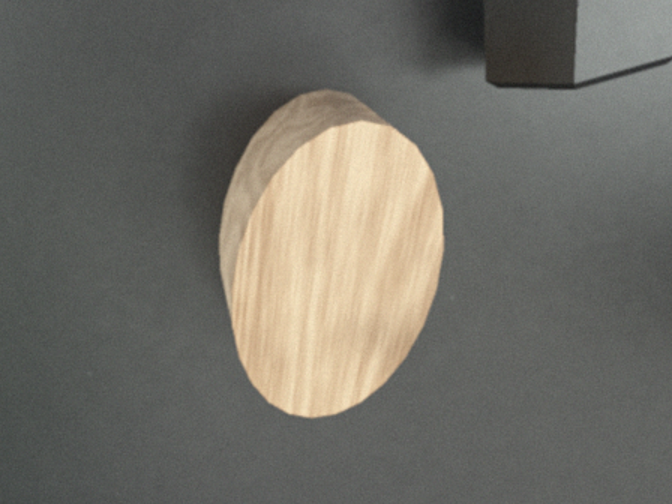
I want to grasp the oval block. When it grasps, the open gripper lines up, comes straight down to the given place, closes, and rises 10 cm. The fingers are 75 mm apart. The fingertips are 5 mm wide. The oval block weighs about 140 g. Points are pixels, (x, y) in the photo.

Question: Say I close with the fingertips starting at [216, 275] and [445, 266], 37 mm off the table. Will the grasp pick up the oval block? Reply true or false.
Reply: true
